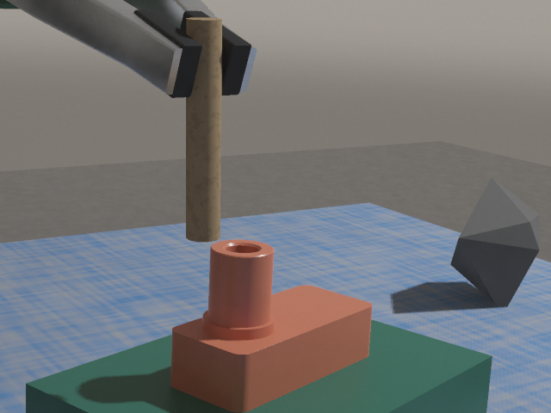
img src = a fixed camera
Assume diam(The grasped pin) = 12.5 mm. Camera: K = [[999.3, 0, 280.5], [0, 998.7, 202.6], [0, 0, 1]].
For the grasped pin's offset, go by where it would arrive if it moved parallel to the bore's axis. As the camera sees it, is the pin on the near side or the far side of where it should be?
the near side
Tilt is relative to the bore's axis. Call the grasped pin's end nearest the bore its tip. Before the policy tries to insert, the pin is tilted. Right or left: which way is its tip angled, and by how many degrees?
Right, 1.7 degrees
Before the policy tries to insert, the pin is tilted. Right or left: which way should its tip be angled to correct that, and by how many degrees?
Left, 1.7 degrees
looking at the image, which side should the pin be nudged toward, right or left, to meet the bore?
right
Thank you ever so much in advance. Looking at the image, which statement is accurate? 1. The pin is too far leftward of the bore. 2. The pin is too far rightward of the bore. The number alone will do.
1
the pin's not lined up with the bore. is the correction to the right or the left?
to the right
